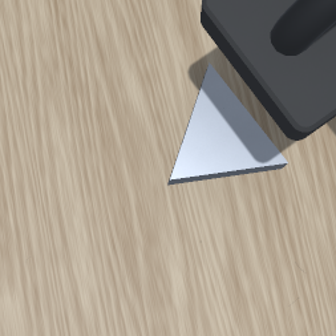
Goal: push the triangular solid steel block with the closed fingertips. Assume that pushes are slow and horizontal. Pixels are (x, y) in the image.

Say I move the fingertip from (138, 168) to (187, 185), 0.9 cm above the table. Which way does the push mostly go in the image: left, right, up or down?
right

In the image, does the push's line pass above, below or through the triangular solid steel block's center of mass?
Below it

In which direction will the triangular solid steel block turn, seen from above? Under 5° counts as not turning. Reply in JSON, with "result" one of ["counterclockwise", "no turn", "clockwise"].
{"result": "counterclockwise"}
